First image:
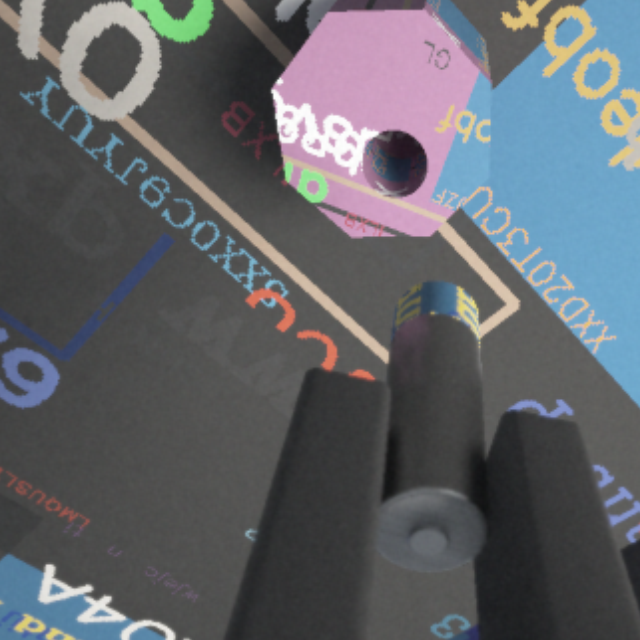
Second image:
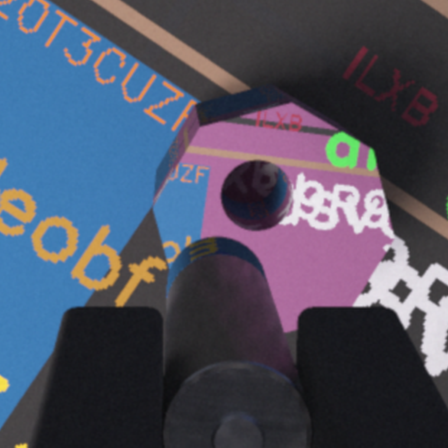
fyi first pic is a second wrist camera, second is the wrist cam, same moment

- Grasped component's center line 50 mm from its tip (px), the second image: (237, 435)
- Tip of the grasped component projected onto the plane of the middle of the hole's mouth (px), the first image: (442, 179)
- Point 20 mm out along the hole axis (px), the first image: (388, 196)
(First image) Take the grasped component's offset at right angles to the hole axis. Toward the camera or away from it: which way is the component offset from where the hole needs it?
Away
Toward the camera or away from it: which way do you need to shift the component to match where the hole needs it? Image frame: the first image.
Toward
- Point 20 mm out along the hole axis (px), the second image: (265, 216)
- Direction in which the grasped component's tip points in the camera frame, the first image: [0.02, -0.67, 0.74]
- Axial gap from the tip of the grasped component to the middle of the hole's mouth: 0.0664 m
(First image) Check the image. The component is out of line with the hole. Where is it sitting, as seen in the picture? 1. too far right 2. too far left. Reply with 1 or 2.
1
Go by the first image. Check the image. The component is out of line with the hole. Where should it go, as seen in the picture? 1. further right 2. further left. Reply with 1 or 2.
2
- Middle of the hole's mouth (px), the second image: (256, 195)
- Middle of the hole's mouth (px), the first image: (394, 164)
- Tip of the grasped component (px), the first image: (436, 318)
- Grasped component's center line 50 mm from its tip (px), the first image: (428, 534)
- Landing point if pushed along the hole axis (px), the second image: (202, 192)
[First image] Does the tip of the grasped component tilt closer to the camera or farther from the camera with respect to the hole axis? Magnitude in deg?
Closer, 1°
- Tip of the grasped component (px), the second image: (216, 283)
